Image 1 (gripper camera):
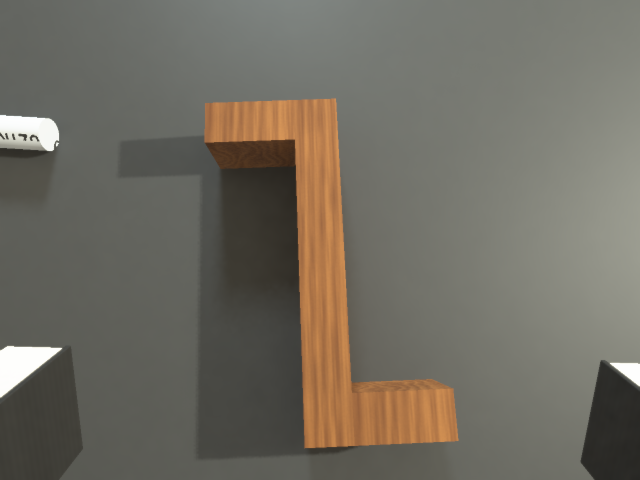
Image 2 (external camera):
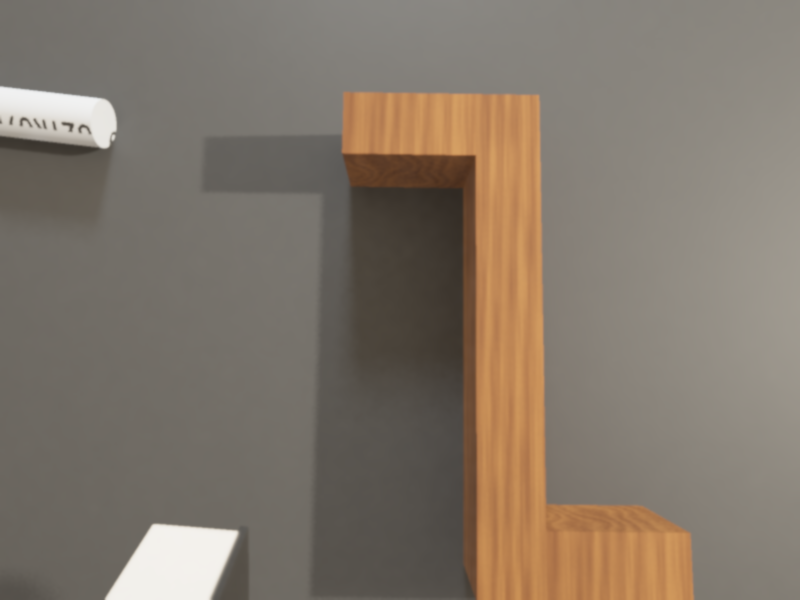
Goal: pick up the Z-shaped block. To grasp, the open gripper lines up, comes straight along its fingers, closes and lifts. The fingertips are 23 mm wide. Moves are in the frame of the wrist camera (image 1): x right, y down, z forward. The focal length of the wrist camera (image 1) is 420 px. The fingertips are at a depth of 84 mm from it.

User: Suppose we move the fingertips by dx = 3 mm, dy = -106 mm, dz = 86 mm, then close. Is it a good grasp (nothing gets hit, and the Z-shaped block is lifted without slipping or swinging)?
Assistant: No.
